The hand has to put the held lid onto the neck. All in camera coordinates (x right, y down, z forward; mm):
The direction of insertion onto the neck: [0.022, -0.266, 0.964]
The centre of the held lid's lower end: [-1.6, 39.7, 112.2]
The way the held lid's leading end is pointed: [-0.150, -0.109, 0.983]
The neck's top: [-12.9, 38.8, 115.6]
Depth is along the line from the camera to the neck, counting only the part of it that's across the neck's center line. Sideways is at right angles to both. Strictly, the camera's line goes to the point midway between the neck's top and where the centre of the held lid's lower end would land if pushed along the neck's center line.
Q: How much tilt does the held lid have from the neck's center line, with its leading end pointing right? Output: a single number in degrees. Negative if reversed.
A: -8.5

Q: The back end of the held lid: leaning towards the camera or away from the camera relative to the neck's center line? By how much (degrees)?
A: 10.4 degrees towards

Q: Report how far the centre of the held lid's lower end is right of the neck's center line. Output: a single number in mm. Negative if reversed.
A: 11.2
